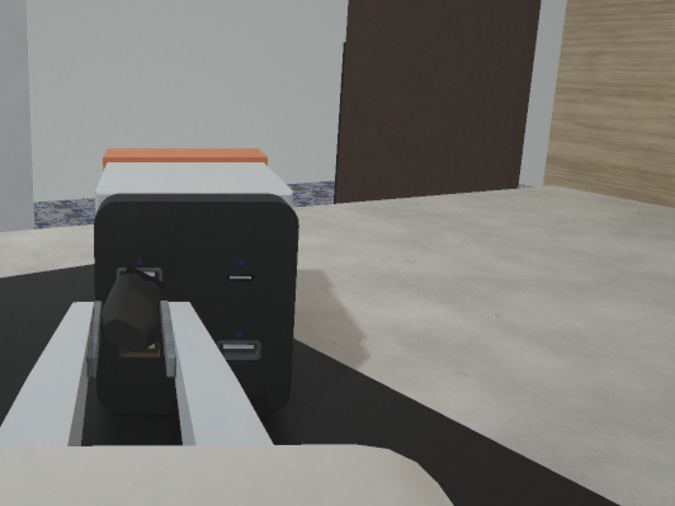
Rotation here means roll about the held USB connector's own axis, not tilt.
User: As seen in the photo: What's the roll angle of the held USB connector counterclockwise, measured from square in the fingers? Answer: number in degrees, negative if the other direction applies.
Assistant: -25.8
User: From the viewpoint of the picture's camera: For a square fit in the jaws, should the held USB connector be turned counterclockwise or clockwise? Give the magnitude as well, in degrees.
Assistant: Counterclockwise, 25.8 degrees
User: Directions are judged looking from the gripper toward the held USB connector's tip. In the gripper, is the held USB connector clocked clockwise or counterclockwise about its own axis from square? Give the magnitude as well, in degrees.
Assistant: Clockwise, 25.8 degrees
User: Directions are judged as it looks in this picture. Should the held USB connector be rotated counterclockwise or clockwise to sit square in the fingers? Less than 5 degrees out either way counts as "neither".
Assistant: Counterclockwise
